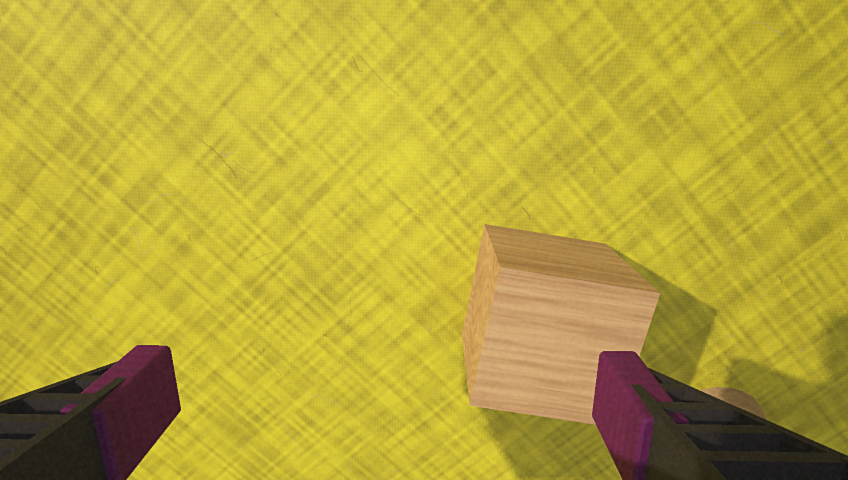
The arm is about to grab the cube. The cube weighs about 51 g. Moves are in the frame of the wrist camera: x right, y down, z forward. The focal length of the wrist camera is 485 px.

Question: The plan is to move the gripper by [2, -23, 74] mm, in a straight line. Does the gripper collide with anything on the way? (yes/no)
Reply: yes

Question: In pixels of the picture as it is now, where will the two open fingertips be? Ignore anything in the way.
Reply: [285, 257] and [526, 259]
